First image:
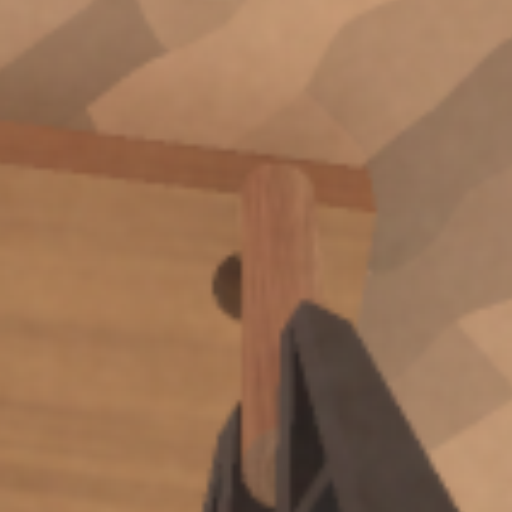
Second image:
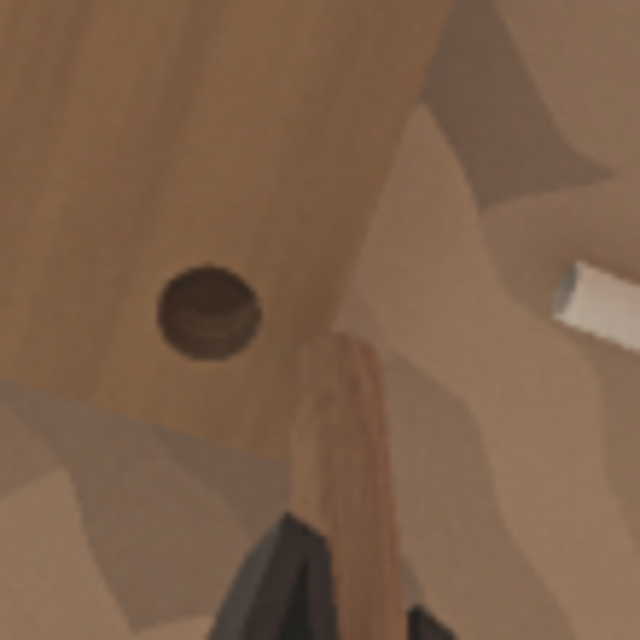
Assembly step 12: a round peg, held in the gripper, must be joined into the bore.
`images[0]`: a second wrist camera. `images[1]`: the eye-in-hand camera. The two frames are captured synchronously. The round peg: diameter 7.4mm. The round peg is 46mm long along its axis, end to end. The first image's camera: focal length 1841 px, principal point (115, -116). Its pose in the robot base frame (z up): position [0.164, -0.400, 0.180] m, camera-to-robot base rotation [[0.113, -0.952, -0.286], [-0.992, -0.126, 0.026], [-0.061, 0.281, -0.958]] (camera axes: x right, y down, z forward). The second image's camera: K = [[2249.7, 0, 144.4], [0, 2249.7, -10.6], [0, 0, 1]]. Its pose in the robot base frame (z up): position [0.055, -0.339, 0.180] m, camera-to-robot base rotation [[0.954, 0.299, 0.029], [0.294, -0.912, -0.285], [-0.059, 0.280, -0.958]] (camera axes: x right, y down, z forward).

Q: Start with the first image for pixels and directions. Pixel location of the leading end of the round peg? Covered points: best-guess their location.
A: (277, 197)
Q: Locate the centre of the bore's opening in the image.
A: (254, 286)
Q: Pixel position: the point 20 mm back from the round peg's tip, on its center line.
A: (282, 297)
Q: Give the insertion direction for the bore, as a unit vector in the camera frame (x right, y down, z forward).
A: [0.06, -0.28, 0.96]
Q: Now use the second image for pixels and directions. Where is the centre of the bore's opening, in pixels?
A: (208, 314)
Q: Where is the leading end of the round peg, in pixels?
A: (336, 373)
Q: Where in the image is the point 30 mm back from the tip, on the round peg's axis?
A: (346, 568)
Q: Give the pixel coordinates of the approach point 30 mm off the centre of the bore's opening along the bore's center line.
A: (194, 495)
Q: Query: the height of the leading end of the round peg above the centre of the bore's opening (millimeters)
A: 2.1 mm
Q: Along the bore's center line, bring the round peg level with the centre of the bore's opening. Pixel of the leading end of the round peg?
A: (336, 362)
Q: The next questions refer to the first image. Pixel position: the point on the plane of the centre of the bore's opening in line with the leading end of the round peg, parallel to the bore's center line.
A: (276, 188)
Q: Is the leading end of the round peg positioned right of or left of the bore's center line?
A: right
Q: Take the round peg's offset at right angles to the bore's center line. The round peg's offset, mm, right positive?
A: 2.6 mm
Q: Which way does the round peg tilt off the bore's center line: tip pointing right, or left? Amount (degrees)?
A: 0 degrees
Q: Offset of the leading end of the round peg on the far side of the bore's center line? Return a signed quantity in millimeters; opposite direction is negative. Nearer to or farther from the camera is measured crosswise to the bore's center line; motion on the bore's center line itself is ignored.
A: -11.0
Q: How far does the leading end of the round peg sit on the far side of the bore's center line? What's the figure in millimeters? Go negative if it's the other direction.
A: -11.0
